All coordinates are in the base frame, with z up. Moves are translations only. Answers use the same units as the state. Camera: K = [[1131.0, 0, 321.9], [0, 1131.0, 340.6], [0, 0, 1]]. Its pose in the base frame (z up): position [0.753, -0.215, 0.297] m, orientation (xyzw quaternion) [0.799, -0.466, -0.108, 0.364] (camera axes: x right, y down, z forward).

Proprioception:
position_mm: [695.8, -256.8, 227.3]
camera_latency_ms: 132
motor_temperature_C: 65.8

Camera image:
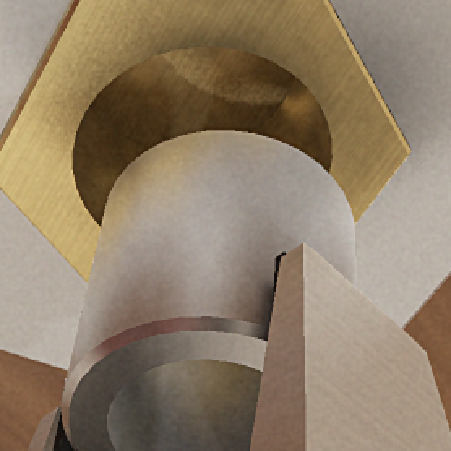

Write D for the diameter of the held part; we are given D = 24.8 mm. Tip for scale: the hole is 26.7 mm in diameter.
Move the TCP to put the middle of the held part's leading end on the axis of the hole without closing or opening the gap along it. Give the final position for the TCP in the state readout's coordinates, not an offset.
[696.9, -254.3, 227.3]

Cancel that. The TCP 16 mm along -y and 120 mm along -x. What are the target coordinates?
[575.8, -272.8, 227.3]
